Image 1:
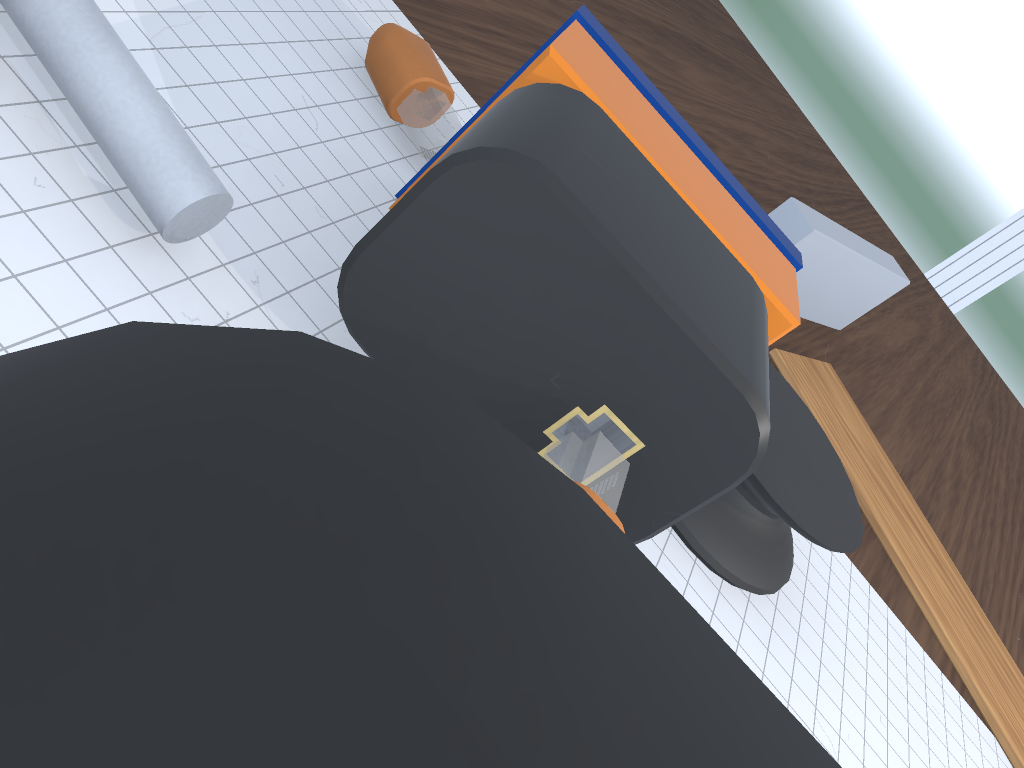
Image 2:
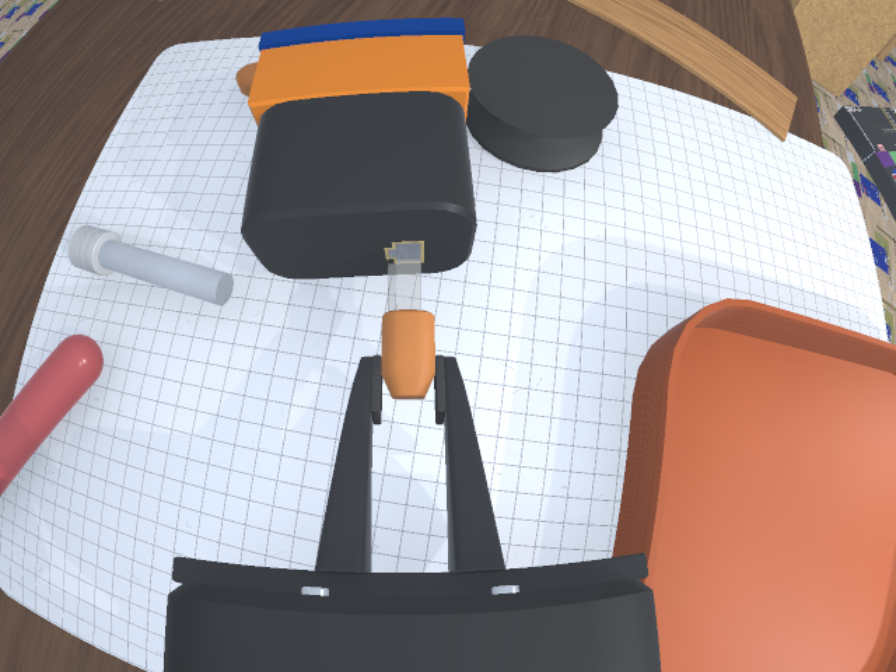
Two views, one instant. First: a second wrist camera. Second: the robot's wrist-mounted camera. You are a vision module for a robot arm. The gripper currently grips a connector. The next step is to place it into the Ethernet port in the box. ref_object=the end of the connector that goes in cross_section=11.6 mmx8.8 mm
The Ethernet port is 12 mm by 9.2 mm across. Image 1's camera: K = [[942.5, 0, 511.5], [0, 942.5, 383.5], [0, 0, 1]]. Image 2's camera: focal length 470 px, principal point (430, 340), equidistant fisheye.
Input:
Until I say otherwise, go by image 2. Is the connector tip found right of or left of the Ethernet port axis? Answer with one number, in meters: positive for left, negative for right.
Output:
0.0001

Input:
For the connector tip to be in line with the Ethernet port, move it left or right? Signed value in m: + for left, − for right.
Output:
-0.0001

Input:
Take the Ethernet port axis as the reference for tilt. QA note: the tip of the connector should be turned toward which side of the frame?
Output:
Left

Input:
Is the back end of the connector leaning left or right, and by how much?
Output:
Left, 2°

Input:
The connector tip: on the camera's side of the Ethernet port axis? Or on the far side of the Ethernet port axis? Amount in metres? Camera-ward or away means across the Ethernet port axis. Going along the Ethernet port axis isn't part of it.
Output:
0.0000 m

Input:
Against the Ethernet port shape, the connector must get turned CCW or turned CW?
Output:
CCW

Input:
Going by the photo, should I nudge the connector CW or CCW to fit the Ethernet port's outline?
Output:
Nudge it 2° CCW.

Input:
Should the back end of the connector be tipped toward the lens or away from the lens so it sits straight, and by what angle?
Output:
Toward the lens, 2°

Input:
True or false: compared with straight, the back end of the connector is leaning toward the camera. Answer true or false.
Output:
false

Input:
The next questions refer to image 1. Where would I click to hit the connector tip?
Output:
(585, 465)

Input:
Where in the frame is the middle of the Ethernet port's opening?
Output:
(590, 449)

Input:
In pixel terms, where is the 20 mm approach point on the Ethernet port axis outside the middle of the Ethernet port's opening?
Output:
(567, 532)

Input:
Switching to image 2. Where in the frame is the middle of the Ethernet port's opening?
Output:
(408, 252)

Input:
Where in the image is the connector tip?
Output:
(408, 266)

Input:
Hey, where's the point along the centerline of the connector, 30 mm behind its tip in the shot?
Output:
(408, 372)

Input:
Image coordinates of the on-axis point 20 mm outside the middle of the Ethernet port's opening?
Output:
(410, 319)

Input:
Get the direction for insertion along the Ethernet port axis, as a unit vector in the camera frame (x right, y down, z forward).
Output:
[-0.05, -0.96, 0.27]

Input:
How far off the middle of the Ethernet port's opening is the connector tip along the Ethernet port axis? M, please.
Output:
0.0044 m

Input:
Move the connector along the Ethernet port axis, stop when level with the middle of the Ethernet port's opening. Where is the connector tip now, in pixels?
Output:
(408, 252)

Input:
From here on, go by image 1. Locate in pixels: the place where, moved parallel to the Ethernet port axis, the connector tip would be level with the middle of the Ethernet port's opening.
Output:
(589, 448)

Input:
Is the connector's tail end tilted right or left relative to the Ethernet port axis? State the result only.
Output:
Left

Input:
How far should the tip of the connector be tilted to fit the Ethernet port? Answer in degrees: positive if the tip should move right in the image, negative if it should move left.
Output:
-3°
